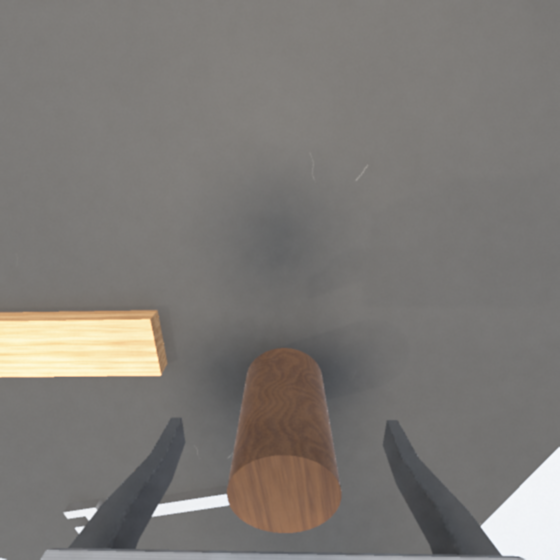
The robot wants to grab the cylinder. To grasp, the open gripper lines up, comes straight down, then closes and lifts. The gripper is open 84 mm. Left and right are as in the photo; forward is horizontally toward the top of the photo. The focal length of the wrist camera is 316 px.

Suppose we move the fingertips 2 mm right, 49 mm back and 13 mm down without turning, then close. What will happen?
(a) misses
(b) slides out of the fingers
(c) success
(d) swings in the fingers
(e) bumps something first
c

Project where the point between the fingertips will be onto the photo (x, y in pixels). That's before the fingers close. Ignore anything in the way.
(287, 483)

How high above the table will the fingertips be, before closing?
80 mm

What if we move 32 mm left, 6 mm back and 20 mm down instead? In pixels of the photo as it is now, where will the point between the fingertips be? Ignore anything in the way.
(217, 406)

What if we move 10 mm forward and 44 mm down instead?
(284, 351)

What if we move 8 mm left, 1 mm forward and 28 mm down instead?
(268, 383)

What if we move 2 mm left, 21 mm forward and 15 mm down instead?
(279, 367)
